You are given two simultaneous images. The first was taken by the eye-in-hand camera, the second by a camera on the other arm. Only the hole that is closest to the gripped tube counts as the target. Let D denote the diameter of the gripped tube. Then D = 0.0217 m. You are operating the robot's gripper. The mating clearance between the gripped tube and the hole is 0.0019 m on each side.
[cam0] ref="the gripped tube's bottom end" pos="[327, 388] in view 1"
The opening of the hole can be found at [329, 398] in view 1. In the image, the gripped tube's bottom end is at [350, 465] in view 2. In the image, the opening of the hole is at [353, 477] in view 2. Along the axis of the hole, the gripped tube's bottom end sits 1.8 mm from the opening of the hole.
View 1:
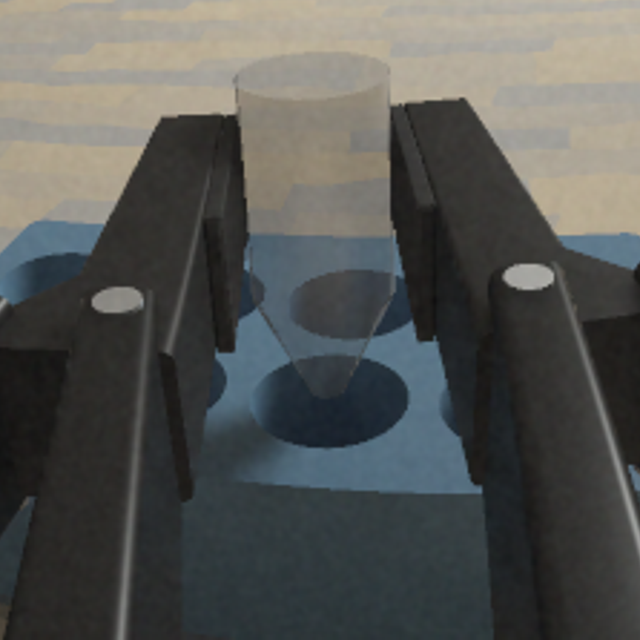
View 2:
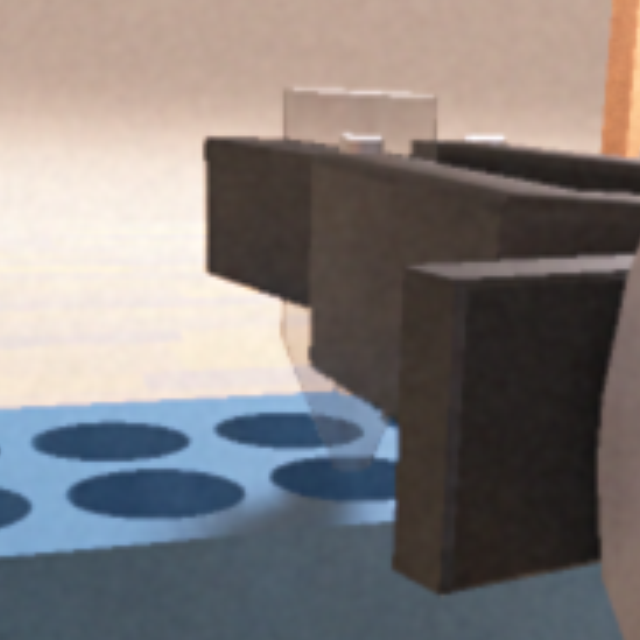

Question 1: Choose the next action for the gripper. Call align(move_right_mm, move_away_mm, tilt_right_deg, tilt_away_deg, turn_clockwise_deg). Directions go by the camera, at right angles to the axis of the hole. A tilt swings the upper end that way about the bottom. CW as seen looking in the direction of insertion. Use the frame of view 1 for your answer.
align(0.3, -0.4, 0, 0, 0)

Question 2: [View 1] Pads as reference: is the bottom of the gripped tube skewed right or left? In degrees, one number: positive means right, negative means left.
0.0
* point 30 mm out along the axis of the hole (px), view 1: [322, 240]
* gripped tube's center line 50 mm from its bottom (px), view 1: [313, 102]
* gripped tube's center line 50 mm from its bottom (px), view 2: [360, 123]
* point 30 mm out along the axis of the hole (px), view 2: [358, 279]
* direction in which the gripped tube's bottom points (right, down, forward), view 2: [-0.05, 0.95, 0.32]
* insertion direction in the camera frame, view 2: [-0.05, 0.95, 0.32]
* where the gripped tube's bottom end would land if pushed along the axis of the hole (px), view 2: [350, 477]
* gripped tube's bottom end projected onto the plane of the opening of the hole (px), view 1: [328, 397]

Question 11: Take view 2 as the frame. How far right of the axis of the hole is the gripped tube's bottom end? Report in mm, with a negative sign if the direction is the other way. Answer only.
-0.5
